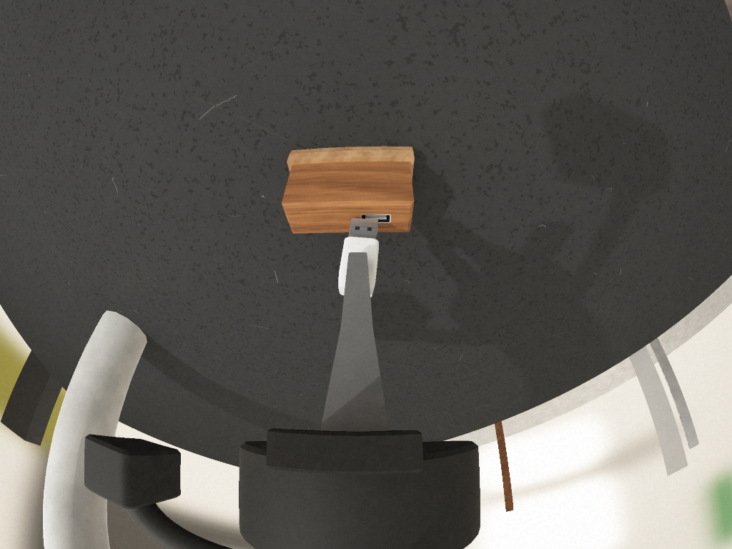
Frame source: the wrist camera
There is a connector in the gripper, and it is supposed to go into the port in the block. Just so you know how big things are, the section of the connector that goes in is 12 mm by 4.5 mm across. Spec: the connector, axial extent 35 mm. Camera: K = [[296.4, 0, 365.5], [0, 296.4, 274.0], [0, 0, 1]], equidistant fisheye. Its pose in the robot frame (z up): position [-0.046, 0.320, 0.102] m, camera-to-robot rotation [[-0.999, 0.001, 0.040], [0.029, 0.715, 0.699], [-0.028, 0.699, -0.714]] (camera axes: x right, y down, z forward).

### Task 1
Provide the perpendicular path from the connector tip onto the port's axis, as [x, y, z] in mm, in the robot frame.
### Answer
[-4.9, 0.2, -0.1]
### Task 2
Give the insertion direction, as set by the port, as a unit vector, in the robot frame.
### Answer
[0.00, -0.28, -0.96]
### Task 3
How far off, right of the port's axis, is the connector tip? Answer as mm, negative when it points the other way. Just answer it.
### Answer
-4.9
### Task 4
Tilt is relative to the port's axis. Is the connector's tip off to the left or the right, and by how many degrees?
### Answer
The right, 5°
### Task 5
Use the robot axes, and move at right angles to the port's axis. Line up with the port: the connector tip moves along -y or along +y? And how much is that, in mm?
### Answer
+y, 0.2 mm
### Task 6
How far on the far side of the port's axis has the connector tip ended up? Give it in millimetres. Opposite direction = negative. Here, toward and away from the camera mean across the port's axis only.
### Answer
-0.1
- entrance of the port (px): [375, 218]
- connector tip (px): [364, 221]
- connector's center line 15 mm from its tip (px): [361, 249]
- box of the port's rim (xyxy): [361, 214, 389, 222]
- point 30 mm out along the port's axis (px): [375, 276]
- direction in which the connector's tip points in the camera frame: [0.10, -0.88, 0.45]
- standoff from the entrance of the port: 1.7 mm
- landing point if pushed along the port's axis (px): [365, 218]
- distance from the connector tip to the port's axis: 4.9 mm
